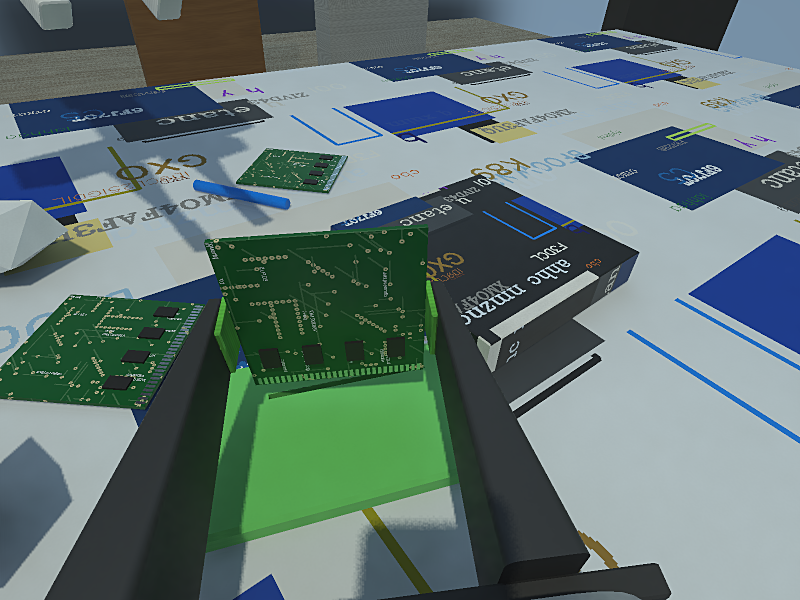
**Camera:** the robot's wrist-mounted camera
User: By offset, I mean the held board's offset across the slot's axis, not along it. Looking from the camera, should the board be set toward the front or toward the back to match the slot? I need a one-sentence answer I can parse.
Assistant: It should be set toward the back.
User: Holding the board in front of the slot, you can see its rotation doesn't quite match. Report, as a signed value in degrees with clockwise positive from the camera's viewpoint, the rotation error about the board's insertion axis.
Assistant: +11 degrees
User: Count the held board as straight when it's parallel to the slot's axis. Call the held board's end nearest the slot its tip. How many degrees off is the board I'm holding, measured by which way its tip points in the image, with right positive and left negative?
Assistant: 4°
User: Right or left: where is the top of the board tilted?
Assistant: left
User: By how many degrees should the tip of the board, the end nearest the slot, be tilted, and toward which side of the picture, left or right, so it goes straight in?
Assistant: 4° to the left
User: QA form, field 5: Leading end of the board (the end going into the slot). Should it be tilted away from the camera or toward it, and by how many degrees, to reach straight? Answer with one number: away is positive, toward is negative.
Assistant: -5°
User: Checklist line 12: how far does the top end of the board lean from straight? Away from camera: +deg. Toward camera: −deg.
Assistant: -5°
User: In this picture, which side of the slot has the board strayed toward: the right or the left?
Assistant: It has strayed toward the left.
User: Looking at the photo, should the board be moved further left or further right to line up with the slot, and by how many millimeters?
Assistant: Further right, 3.2 mm
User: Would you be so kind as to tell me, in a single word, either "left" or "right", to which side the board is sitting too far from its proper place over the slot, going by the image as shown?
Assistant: left
